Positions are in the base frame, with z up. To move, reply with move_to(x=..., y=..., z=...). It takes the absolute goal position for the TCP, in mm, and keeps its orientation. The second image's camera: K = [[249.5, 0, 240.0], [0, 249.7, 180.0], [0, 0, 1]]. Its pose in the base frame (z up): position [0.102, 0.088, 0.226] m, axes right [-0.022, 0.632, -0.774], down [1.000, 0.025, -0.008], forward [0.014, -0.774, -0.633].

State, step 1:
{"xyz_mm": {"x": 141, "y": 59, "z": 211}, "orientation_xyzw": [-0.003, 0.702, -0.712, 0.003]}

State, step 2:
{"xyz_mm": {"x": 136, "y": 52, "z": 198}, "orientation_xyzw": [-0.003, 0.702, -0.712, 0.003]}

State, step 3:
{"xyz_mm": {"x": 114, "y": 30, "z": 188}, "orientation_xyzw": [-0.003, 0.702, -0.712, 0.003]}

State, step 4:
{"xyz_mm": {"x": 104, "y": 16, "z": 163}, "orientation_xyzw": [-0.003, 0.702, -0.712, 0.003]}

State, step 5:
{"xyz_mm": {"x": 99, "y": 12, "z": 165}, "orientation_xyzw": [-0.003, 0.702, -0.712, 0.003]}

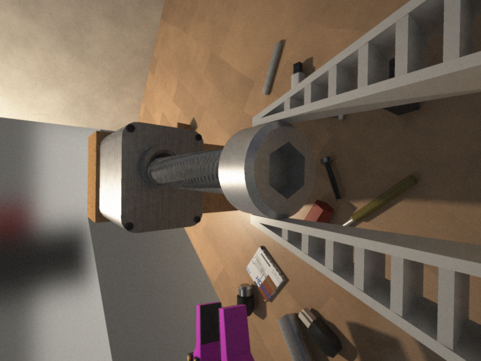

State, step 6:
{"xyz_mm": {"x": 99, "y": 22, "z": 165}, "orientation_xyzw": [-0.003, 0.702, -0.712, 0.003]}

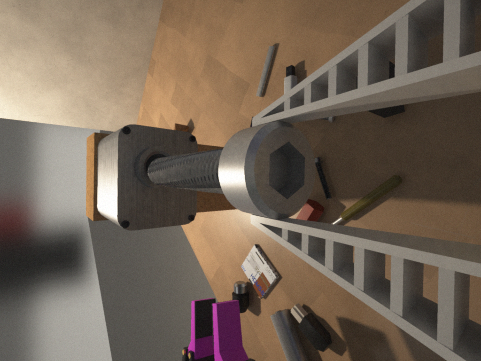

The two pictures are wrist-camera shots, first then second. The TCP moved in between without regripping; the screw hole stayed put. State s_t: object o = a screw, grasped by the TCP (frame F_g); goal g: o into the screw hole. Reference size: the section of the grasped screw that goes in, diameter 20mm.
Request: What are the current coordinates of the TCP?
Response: {"x": 99, "y": 22, "z": 165}
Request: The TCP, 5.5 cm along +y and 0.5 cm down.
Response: move_to(x=99, y=77, z=160)
